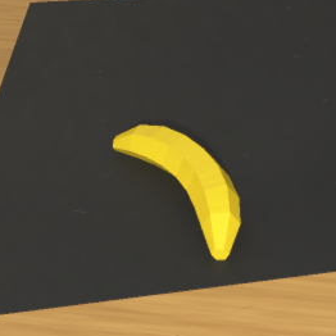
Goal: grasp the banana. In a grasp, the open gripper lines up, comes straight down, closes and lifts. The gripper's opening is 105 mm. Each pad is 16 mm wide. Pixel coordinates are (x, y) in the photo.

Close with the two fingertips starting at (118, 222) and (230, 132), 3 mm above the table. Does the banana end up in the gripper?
Yes
